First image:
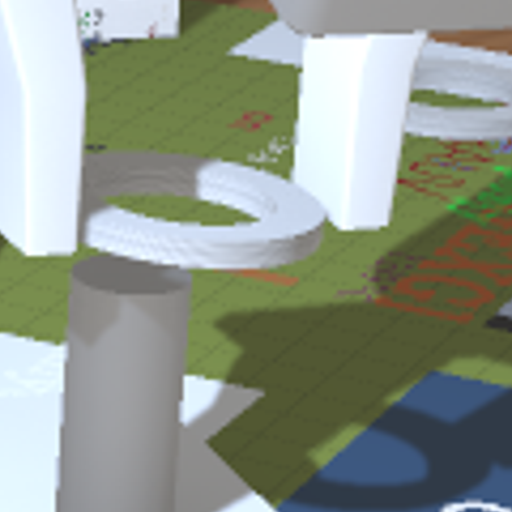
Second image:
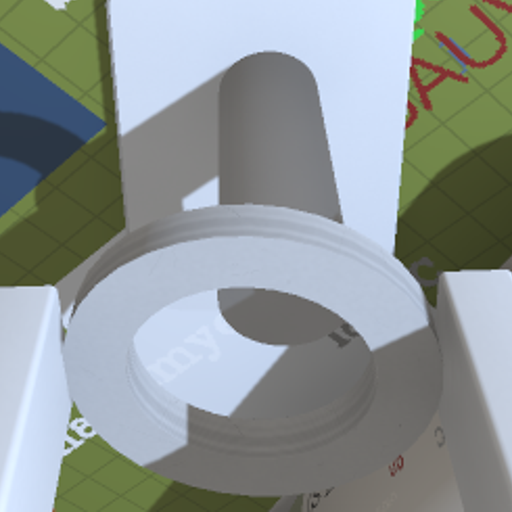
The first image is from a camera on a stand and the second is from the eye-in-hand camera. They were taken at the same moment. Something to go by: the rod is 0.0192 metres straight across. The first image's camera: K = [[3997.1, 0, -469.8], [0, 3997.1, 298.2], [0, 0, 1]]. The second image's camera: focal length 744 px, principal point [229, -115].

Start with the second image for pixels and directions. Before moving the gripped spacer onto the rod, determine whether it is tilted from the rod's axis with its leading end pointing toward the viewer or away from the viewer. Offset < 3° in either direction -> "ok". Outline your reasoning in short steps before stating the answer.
Leading end at [251, 340]
10 mm back along its center line: [249, 426]
If it were straight, that would be at [255, 425]
The difference has a component of 0.2 px away from the viewer
At about 5.98 px/mm, that's 0.2 / 5.98 = 0.0 mm
Its tail end leans asin(0.0 / 10) = 0° that way
Answer: ok

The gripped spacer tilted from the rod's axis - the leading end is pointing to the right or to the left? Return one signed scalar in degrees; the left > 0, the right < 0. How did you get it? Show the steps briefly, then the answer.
Leading end at [251, 340]
10 mm back along its center line: [249, 426]
If it were straight, that would be at [255, 425]
The difference has a component of 6.0 px to the left
At about 9.06 px/mm, that's 6.0 / 9.06 = 0.7 mm
Its tail end leans asin(0.7 / 10) = 4° that way, so its leading end points to the right
Answer: -4

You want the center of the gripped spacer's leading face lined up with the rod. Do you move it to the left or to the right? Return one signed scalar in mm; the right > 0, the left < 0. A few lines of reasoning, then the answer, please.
Leading end at [251, 340], rod at [287, 297]
Gap along the axis ≈ 9.9 mm
Pushed straight on, it lands at [248, 271]
Its miss has a component of 36.3 px to the left
Scale that way ≈ 7.33 px/mm
Offset = 36.3 / 7.33 = 5.0 mm
Answer: 5.0

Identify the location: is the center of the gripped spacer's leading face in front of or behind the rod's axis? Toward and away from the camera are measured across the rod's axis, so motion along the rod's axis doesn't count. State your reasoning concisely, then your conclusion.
The second image: leading end at [251, 340], rod at [287, 297]
The first image: leading end at [178, 223], rod at [131, 274]
Let g be the gap along the axis, d the offset away from the second image's camera, and s the offset to the right in the second image
s ≈ -5.0 mm
In the second image it looks 4.3 mm out along the axis: 0.78 g + 0.63 d + 0.02 s = 4.3
In the first image it looks 8.5 mm out along the axis: 0.94 g + 0.31 d - 0.15 s = 8.5
Solving: g = 10.0 mm, d = -5.4 mm
Answer: in front
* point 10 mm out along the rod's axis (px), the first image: [135, 214]
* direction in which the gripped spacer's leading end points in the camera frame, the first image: [-0.08, 0.94, 0.33]
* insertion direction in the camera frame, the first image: [-0.01, 0.93, 0.36]
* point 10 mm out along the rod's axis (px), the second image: [293, 368]
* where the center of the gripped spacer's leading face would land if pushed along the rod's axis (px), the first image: [174, 282]

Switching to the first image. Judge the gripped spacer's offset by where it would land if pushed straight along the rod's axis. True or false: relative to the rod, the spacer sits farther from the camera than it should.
False

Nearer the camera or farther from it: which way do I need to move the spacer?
Farther from it.
